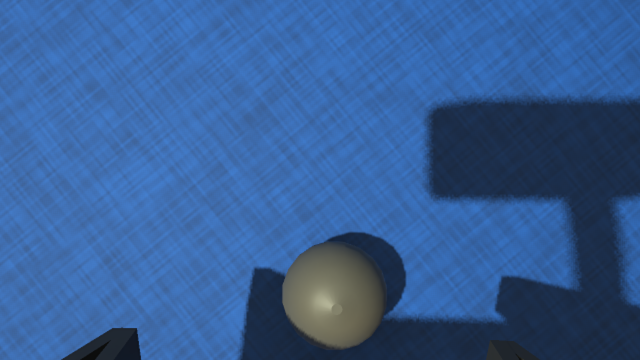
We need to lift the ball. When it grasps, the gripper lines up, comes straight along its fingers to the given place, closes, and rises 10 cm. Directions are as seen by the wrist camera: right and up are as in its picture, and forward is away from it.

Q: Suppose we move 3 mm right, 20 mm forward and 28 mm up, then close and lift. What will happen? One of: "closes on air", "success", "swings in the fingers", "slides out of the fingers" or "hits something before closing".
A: closes on air

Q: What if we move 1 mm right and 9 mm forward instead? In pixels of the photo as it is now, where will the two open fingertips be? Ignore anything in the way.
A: (159, 334) and (472, 344)

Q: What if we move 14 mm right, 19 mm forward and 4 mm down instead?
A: (225, 337) and (510, 346)
